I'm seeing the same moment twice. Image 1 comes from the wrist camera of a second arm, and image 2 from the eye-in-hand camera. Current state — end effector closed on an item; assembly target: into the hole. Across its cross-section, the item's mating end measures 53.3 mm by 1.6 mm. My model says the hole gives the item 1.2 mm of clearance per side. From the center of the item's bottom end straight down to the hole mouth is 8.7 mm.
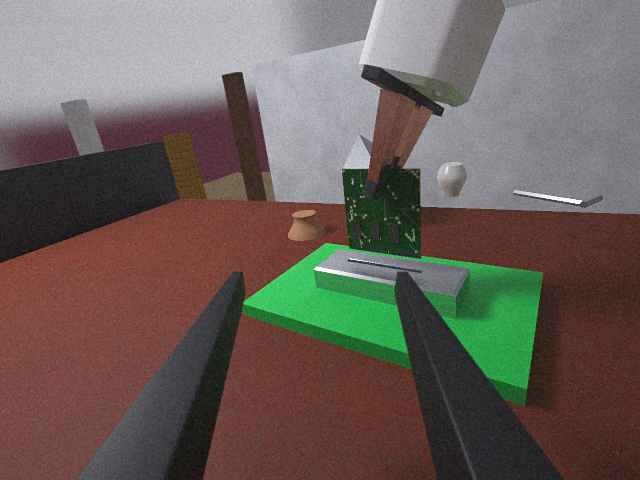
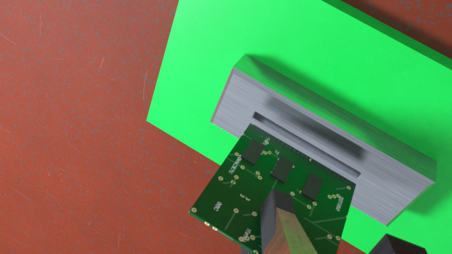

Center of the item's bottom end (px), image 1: (383, 253)
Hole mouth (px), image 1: (382, 265)
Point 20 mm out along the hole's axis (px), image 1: (381, 239)
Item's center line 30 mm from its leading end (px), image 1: (380, 212)
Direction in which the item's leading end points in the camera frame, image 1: [0.12, 0.92, 0.37]
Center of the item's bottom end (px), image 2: (301, 153)
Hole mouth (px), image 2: (305, 145)
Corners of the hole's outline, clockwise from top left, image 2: (255, 112), (361, 173), (357, 179), (252, 117)
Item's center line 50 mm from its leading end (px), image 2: (263, 234)
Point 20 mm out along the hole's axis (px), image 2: (292, 171)
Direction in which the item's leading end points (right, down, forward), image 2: [0.41, -0.53, 0.74]
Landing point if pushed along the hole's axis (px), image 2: (307, 142)
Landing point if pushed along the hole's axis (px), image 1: (383, 264)
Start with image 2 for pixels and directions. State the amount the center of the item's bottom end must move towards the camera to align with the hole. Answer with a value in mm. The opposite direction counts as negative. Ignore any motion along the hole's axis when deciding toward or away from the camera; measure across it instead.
-1.7
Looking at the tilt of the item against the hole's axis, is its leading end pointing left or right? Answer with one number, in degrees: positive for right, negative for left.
-0.3
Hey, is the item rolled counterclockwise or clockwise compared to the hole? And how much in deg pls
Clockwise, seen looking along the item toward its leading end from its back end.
0.0°
